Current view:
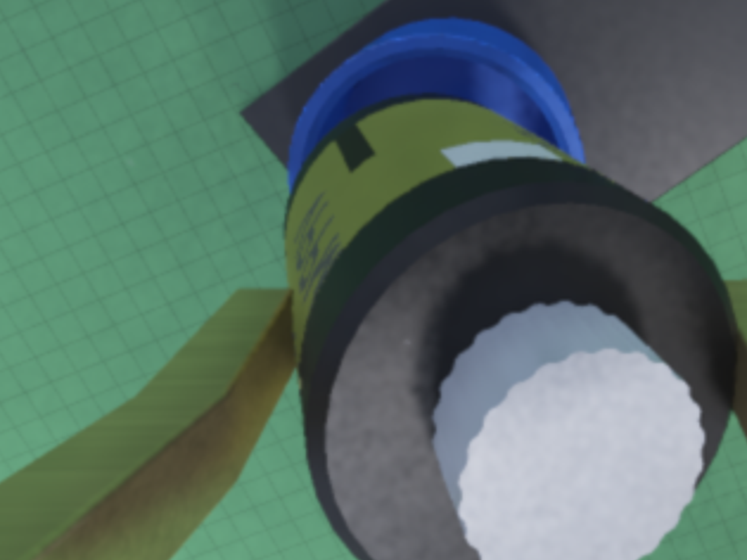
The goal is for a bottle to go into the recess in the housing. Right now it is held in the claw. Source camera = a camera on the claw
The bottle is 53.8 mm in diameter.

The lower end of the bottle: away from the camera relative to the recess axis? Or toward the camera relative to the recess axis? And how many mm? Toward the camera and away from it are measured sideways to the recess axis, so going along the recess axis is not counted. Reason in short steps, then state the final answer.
Leading end at (421, 223), recess at (437, 183)
Gap along the axis ≈ 17.5 mm
Pushed straight in, it lands at (430, 196)
Its miss has a component of 13.8 px away from the camera
Scale that way ≈ 4.27 px/mm
Offset = 13.8 / 4.27 = 3.2 mm
Final answer: 3.2 mm away
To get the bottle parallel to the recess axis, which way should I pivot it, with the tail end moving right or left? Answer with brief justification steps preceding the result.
Leading end at (421, 223)
50 mm back along its center line: (489, 325)
If it were straight, that would be at (381, 346)
The difference has a component of 97.2 px right
At about 7.03 px/mm, that's 97.2 / 7.03 = 13.8 mm
Its tail end leans asin(13.8 / 50) = 16° that way, so its leading end points left
Final answer: left
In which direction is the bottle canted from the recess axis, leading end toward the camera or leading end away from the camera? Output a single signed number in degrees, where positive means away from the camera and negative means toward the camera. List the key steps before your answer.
Leading end at (421, 223)
50 mm back along its center line: (489, 325)
If it were straight, that would be at (381, 346)
The difference has a component of 43.1 px toward the camera
At about 6.42 px/mm, that's 43.1 / 6.42 = 6.7 mm
Its tail end leans asin(6.7 / 50) = 8° that way, so its leading end points away from the camera
Final answer: 8
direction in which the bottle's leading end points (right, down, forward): [-0.31, -0.19, 0.93]
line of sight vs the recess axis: 18 deg
